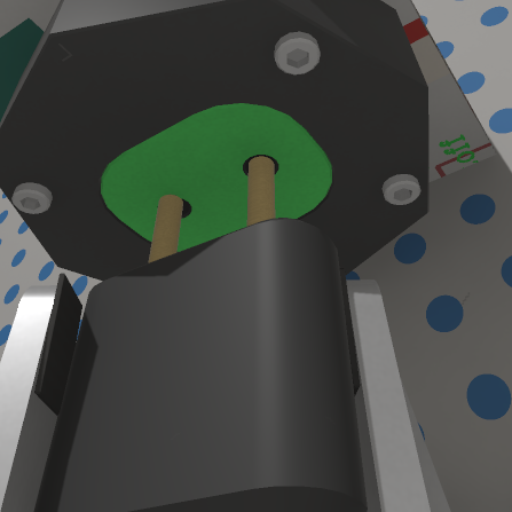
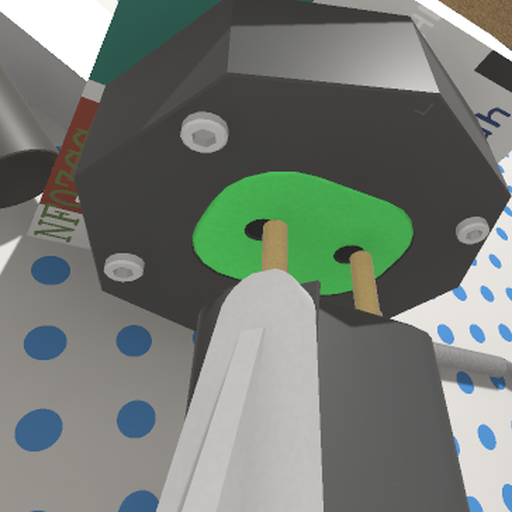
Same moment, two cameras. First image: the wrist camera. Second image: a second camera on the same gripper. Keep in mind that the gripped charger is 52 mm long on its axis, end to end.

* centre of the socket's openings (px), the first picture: [216, 188]
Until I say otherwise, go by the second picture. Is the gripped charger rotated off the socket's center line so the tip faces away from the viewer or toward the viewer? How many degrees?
away, 2°
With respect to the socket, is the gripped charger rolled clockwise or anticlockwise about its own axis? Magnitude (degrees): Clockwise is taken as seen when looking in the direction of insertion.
clockwise, 2°
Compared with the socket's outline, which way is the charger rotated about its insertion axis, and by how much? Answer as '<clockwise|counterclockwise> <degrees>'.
clockwise 2
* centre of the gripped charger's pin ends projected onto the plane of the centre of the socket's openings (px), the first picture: [214, 179]
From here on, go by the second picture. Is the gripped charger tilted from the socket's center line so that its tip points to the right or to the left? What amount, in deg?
right, 1°
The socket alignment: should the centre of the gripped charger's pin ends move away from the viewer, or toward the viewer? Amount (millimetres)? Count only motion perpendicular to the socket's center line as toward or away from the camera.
away, 1.1 mm
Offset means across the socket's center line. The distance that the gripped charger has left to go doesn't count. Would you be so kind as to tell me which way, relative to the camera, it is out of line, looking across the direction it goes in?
Toward the camera
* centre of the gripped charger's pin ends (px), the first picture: [214, 182]
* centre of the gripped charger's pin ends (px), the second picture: [319, 241]
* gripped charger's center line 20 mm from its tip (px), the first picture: [206, 284]
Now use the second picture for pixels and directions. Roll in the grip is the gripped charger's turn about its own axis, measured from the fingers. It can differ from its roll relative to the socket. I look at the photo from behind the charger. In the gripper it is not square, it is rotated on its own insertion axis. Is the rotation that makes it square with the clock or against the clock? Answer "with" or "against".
with
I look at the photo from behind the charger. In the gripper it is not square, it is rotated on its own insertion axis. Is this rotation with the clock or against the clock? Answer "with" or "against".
against
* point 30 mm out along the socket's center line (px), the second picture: [319, 400]
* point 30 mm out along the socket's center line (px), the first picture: [212, 352]
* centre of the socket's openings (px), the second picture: [307, 243]
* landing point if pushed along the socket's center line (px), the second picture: [319, 238]
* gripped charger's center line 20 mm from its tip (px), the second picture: [326, 337]
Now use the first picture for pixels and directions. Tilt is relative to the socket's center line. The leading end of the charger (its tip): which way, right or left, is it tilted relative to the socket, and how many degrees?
Right, 2°
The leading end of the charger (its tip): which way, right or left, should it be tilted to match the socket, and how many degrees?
Left, 2°
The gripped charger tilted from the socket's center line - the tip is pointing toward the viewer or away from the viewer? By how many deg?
toward, 1°
